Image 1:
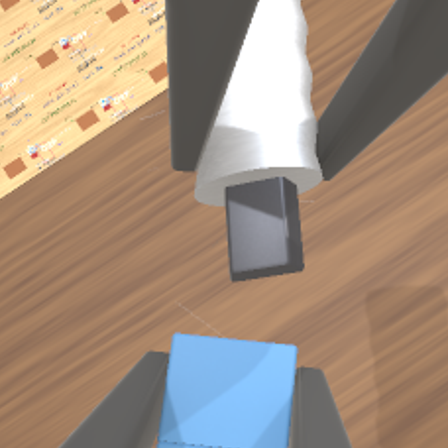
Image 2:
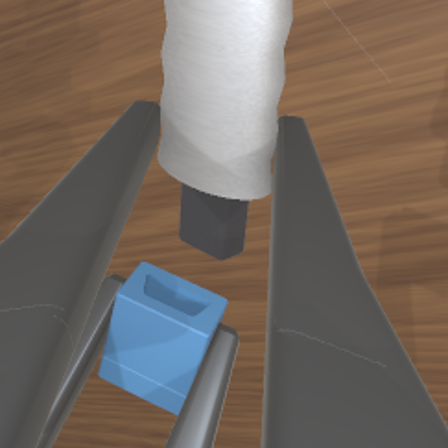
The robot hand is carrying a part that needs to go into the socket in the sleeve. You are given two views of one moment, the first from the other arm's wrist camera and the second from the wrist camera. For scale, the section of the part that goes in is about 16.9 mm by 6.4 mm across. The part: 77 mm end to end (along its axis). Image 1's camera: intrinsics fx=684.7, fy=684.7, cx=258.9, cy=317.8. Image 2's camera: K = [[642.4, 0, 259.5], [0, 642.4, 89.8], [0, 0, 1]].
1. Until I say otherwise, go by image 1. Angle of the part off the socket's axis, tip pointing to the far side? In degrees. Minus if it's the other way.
1
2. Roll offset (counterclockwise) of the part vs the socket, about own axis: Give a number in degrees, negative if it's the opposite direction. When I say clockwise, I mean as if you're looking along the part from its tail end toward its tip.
-16
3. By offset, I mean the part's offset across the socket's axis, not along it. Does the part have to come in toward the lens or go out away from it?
in
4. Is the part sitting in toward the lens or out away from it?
out
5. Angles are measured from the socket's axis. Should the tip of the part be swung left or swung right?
It should be swung left.
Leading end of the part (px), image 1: (263, 272)
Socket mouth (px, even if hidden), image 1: (236, 347)
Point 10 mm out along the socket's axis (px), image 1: (241, 301)
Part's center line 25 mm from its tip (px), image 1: (255, 167)
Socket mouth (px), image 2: (174, 296)
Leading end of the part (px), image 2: (207, 243)
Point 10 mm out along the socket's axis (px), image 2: (182, 265)
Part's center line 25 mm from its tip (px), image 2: (214, 151)
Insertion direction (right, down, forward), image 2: [-0.27, 0.87, 0.42]
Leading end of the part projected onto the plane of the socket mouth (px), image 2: (191, 297)
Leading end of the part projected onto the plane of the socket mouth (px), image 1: (255, 351)
